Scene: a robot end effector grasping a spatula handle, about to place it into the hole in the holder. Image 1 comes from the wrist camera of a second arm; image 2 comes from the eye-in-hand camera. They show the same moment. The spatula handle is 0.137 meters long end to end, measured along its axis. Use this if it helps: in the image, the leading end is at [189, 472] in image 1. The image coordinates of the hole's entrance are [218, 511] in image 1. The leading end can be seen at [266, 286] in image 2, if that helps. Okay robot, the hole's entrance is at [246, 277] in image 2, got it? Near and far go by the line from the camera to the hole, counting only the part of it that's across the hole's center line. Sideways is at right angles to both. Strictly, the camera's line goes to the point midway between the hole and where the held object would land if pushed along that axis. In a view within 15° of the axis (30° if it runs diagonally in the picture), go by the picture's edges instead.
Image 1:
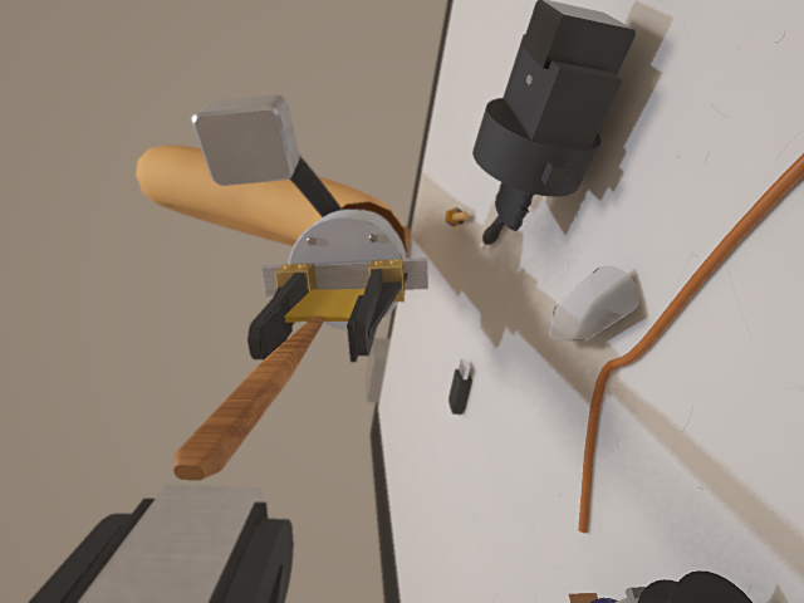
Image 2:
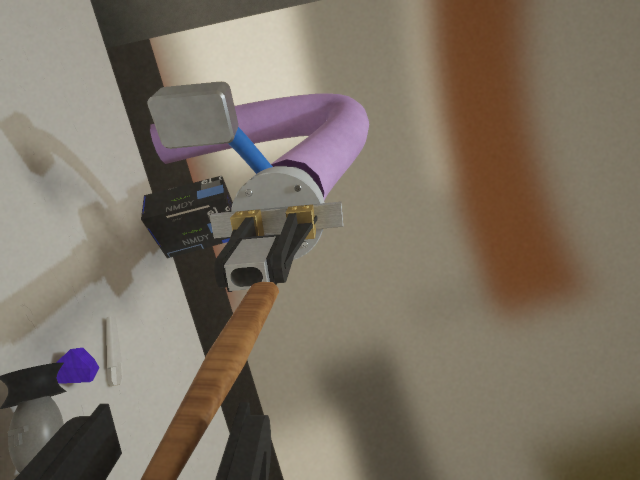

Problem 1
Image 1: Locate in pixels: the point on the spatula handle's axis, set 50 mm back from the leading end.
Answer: [275, 370]

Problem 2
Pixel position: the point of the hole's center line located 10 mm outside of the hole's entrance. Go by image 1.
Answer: [237, 476]

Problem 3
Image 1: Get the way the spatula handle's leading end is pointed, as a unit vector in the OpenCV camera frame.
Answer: [-0.12, 0.31, -0.94]

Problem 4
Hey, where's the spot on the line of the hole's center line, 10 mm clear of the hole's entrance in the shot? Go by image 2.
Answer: [241, 286]

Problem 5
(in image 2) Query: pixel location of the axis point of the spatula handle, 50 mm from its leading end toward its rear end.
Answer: [224, 362]

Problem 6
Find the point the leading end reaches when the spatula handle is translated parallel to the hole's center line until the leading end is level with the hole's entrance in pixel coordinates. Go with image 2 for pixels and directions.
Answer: [270, 275]

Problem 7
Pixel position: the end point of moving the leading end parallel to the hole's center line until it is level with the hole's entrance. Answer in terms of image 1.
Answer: [162, 509]

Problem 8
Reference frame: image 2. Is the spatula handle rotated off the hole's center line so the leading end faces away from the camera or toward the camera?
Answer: Toward

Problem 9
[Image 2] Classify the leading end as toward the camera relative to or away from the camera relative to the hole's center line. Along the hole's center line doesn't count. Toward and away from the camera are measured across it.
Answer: Toward

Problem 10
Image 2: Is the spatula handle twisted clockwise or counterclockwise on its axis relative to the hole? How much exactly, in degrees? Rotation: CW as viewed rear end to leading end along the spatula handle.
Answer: Clockwise, 4°

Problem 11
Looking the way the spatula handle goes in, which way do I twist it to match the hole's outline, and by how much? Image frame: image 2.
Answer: Counterclockwise, 4°

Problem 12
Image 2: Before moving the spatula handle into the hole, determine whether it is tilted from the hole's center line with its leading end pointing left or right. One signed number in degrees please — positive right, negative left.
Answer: 4
